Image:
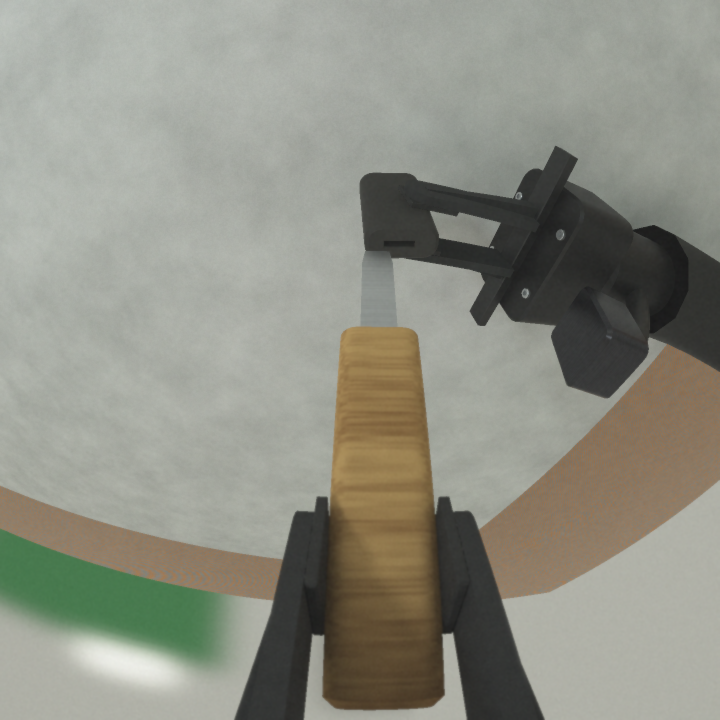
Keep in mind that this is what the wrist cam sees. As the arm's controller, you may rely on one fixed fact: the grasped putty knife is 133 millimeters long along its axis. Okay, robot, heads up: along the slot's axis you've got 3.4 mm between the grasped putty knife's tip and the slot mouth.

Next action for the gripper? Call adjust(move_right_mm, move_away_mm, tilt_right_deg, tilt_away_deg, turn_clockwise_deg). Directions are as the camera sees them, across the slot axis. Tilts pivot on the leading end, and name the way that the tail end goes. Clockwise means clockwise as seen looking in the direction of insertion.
adjust(8.5, 0.5, 3, 1, 0)
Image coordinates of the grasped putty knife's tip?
(377, 251)
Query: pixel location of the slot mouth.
(399, 244)
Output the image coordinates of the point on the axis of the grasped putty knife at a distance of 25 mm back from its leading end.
(378, 295)
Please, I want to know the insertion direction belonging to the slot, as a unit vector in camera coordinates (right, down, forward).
[-0.05, -0.74, 0.67]
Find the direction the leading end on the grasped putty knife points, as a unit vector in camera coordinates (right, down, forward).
[0.00, -0.74, 0.67]
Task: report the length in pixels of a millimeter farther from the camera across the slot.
2.3
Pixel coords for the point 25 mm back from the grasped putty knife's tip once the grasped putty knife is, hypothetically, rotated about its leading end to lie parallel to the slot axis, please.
(382, 295)
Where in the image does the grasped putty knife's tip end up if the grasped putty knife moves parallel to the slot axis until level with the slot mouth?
(376, 246)
